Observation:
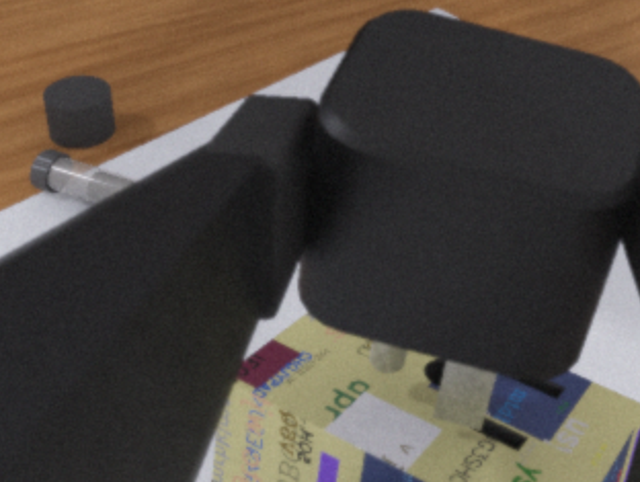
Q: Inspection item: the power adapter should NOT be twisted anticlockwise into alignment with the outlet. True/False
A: True
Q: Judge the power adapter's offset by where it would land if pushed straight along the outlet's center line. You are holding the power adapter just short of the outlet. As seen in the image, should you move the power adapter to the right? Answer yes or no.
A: Yes
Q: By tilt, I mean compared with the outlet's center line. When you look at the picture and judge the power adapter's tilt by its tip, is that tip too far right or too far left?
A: The tip is too far left.
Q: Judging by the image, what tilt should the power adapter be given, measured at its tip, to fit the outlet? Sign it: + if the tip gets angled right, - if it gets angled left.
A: 2°
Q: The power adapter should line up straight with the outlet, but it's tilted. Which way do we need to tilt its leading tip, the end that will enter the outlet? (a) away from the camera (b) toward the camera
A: b
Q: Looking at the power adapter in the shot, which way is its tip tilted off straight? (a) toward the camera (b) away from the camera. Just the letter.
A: b
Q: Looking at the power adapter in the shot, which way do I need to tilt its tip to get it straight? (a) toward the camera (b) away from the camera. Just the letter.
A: a
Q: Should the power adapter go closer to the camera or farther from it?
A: Farther
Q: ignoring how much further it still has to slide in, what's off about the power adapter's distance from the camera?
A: it's too close
